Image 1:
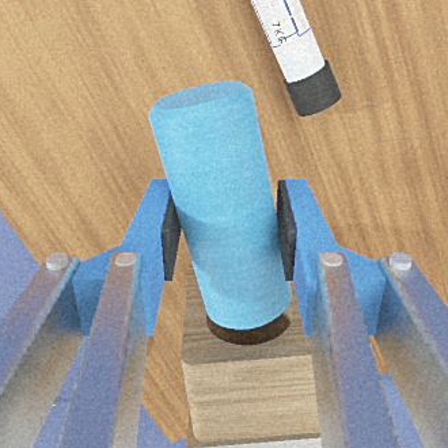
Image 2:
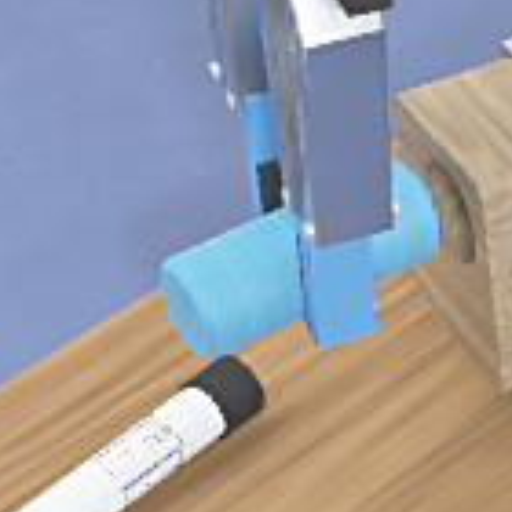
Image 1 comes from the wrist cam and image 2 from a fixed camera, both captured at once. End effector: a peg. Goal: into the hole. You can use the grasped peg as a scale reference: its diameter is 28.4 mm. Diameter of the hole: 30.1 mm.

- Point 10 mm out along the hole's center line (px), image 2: (417, 224)
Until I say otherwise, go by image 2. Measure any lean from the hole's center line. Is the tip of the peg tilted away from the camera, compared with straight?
Yes
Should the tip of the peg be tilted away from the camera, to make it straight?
No
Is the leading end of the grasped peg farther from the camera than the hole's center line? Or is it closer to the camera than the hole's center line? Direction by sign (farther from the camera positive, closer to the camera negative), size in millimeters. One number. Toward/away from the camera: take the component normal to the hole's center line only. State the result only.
-3
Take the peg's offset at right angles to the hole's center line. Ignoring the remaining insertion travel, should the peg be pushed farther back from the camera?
Yes.
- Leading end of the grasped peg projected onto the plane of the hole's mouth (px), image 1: (251, 325)
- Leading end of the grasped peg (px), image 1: (249, 303)
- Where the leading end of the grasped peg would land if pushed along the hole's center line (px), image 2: (447, 194)
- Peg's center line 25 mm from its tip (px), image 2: (336, 242)
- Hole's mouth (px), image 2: (450, 212)
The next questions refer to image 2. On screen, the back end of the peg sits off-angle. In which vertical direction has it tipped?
Down
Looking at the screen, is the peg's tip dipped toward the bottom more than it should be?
No
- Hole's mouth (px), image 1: (248, 314)
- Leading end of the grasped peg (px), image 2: (416, 205)
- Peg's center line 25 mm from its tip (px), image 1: (233, 239)
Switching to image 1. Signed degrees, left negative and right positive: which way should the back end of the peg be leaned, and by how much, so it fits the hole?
+7°
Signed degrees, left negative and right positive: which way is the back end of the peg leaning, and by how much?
-7°
